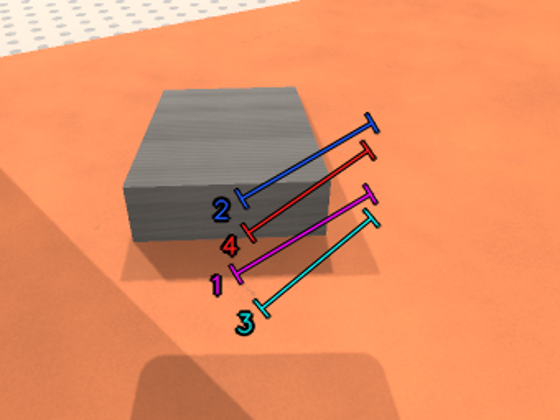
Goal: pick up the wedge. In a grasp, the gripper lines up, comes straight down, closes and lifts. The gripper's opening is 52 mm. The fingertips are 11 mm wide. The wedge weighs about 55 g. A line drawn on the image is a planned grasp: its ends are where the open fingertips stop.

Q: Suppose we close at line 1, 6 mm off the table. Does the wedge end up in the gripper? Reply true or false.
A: false
